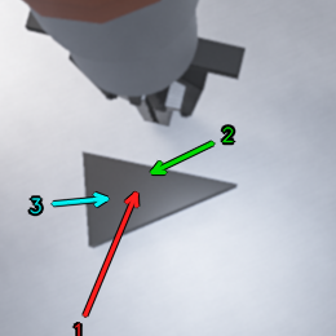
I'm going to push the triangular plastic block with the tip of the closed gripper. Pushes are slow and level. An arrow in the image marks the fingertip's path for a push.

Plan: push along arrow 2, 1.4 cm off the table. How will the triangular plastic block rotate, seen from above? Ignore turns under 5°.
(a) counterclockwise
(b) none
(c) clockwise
b
